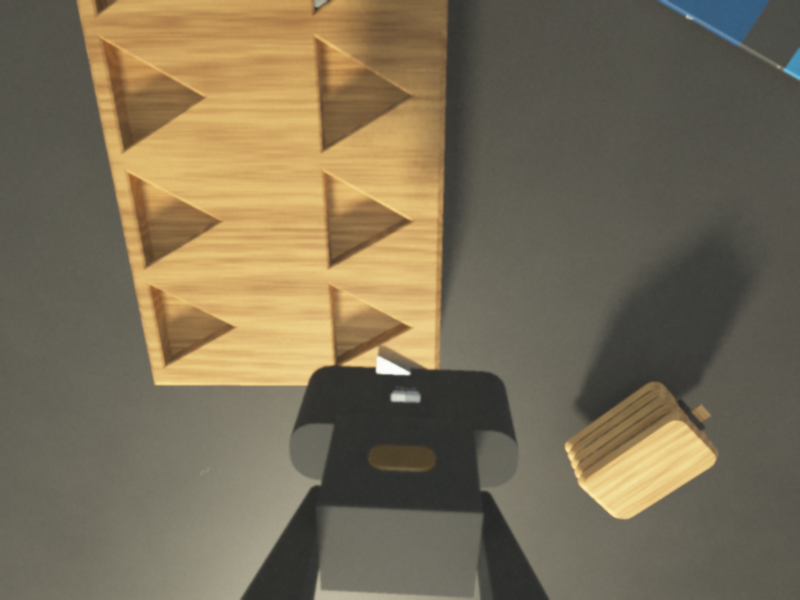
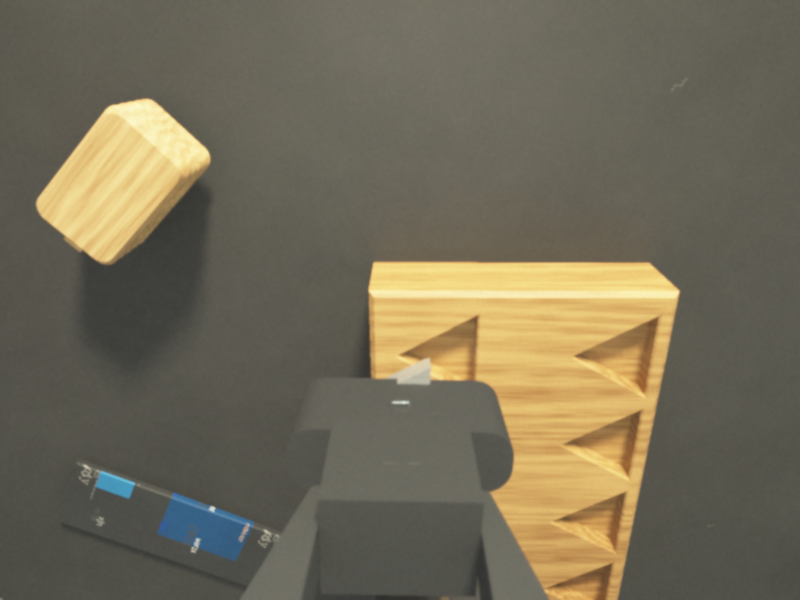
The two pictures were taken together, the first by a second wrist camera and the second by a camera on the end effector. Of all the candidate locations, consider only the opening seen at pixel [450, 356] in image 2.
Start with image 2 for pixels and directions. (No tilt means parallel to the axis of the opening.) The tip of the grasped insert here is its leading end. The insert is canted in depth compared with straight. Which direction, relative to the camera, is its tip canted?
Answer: Away from the camera

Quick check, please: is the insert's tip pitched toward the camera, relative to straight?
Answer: No

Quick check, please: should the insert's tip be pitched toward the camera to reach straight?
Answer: Yes

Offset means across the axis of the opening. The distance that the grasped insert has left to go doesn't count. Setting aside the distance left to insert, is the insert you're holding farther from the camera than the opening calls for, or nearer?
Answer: Nearer

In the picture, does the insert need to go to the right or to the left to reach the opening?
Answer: It needs to go to the right.

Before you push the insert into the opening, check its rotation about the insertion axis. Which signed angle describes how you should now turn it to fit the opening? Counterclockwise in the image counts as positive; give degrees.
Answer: +2°

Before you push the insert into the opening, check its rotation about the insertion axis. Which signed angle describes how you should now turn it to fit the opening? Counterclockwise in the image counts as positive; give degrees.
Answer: +2°

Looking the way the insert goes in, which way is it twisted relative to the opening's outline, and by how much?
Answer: Clockwise, 2°
